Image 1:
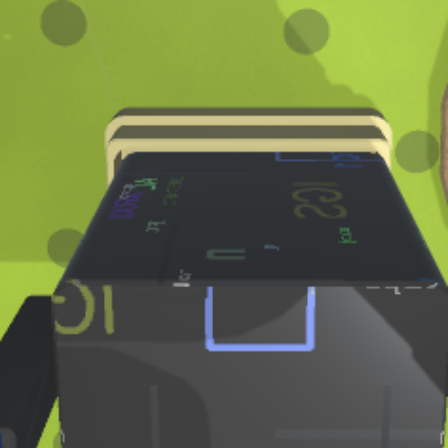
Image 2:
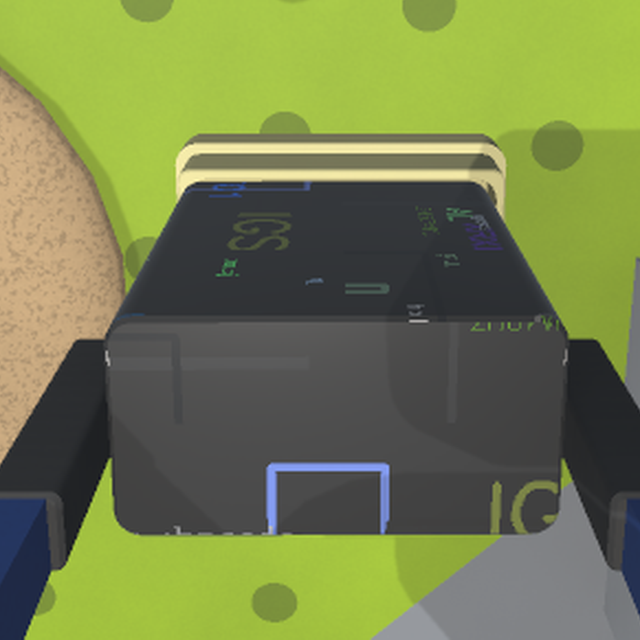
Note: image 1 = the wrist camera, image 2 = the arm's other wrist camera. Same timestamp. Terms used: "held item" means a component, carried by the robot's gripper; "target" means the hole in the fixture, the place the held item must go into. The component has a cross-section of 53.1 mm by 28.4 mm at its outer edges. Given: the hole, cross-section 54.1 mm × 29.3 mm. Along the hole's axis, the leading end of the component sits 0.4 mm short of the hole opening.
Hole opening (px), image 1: [248, 215]
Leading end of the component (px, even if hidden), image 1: [253, 217]
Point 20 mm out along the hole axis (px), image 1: [247, 258]
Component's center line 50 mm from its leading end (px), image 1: [252, 356]
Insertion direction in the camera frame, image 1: [0.00, -0.23, 0.97]
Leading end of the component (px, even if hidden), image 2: [335, 257]
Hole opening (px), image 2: [341, 258]
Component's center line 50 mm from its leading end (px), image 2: [336, 407]
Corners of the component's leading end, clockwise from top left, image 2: [184, 183], [485, 183], [479, 328], [189, 329]
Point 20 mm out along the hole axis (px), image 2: [342, 306]
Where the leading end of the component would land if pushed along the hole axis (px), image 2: [335, 256]
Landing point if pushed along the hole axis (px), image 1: [253, 216]

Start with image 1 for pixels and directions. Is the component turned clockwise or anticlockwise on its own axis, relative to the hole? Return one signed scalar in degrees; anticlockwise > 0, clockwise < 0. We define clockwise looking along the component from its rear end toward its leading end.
0

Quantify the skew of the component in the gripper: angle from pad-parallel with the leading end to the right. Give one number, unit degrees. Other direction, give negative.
0

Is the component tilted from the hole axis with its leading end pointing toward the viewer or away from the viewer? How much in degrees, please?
Toward, 1°
